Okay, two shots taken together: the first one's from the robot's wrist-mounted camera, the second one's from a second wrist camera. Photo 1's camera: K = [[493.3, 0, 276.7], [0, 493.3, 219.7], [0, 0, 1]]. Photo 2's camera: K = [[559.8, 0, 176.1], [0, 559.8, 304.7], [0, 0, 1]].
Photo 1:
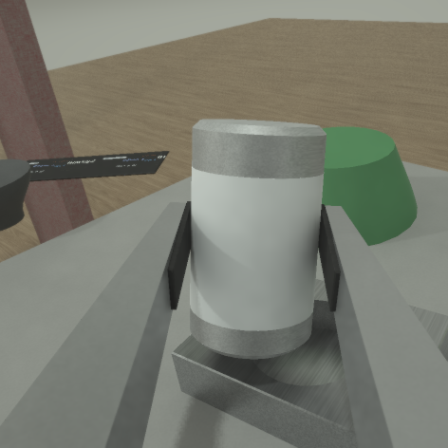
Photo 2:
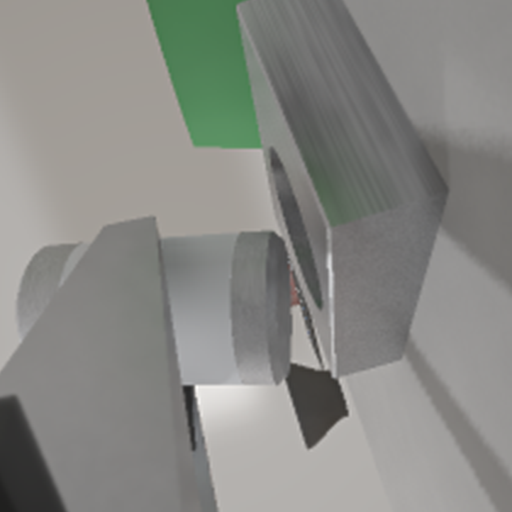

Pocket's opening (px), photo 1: (308, 338)
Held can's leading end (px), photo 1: (250, 331)
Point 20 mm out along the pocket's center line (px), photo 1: (304, 286)
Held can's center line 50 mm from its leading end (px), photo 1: (258, 165)
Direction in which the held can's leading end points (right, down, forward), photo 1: [-0.05, 0.97, 0.23]
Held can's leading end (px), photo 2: (285, 307)
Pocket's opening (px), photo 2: (295, 229)
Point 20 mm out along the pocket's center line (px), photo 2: (208, 257)
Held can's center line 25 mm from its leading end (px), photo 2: (182, 310)
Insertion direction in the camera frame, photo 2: [0.95, -0.30, -0.14]
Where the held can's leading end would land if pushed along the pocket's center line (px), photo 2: (314, 298)
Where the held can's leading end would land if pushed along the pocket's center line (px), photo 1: (253, 348)

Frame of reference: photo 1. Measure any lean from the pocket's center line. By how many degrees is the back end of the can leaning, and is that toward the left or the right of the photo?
9°, toward the right.

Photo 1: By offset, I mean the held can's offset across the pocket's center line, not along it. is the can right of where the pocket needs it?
no

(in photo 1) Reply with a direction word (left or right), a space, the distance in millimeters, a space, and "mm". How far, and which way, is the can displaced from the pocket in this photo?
left 17.2 mm

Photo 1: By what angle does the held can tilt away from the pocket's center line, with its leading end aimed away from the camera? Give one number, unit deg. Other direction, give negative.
-15

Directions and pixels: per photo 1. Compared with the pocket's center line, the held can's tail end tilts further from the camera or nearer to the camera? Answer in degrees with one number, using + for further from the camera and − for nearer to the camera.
15

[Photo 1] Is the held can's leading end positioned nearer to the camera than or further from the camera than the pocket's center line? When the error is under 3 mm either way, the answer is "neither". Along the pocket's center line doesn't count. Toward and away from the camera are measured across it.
neither

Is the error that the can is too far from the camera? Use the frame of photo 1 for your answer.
No
